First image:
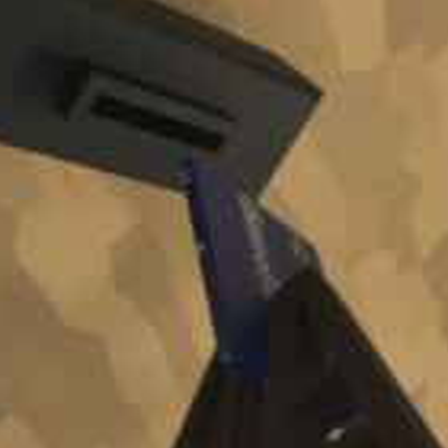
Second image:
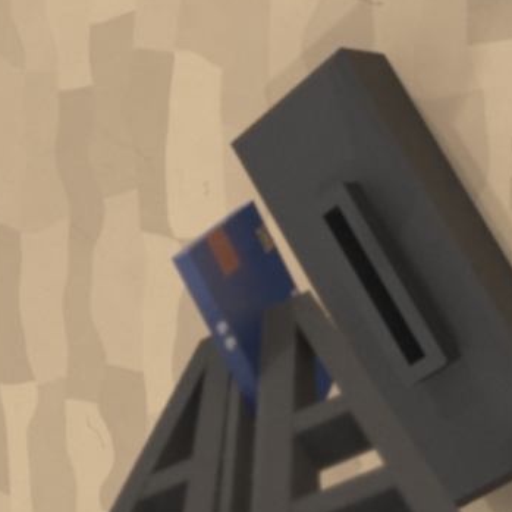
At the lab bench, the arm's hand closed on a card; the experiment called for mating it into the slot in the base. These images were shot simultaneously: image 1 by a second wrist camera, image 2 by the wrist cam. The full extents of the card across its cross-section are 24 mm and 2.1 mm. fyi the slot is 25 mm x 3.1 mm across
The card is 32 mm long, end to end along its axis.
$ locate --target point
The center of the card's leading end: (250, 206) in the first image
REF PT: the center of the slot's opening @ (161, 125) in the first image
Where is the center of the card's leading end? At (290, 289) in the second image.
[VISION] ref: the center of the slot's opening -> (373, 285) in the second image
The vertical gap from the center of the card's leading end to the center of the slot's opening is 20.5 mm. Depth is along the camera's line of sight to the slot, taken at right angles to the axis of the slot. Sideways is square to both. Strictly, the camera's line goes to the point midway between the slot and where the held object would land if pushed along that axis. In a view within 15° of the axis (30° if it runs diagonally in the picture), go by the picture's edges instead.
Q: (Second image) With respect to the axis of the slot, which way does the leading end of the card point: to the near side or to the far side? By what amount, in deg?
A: far side, 20°
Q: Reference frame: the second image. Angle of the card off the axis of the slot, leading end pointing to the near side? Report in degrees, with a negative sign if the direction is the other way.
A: -20
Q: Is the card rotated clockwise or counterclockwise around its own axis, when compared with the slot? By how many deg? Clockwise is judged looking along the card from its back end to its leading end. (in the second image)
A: clockwise, 10°
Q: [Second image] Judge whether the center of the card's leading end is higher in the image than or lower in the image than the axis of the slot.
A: higher
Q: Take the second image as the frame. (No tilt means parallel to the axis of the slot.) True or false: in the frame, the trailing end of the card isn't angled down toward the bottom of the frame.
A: False
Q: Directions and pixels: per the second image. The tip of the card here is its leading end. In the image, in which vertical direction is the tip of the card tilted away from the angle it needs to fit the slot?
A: Up
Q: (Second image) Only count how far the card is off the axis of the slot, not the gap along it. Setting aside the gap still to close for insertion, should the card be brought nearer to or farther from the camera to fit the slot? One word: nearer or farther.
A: nearer
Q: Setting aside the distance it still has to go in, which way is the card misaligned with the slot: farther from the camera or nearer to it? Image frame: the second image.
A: Farther
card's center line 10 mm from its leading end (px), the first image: (264, 259)
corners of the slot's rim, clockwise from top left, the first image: (98, 92), (228, 137), (217, 154), (86, 112)
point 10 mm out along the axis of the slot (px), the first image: (197, 161)
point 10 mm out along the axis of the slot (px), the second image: (338, 293)
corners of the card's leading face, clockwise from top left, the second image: (238, 206), (253, 199), (339, 369), (324, 375)
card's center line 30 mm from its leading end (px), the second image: (240, 357)
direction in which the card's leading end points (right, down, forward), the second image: [0.15, -0.30, 0.94]
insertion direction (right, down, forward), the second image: [0.51, -0.17, 0.84]
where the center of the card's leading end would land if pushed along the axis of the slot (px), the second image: (366, 273)
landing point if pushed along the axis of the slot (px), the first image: (171, 128)
